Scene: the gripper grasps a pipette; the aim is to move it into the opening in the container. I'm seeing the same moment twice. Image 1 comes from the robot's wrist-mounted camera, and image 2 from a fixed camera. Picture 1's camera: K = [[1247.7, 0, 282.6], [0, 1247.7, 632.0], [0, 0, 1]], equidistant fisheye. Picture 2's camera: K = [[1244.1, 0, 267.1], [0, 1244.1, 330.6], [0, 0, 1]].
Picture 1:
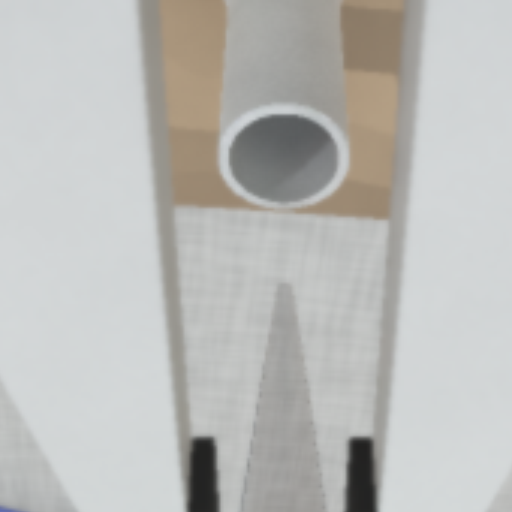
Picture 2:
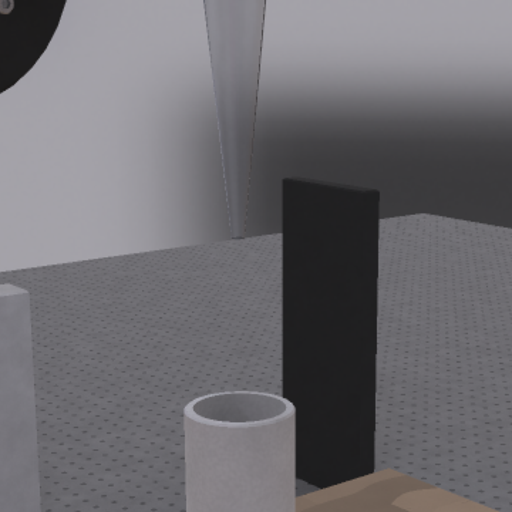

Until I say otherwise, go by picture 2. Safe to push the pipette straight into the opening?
Yes. It's lined up and straight, so guide it straight in.
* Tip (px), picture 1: (285, 289)
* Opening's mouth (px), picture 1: (283, 159)
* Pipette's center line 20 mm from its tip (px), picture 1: (284, 390)
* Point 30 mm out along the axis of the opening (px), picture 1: (283, 279)
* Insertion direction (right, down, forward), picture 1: [0.00, -0.84, 0.55]
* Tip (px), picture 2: (238, 238)
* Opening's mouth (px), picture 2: (239, 407)
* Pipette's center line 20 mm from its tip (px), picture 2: (236, 127)
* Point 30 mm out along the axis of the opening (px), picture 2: (238, 251)
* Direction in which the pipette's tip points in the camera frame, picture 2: [0.01, 0.97, 0.26]
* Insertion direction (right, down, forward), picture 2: [0.00, 0.97, 0.25]
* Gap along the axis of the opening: 32 mm
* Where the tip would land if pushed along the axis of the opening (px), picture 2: (239, 406)
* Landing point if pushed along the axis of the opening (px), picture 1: (284, 158)
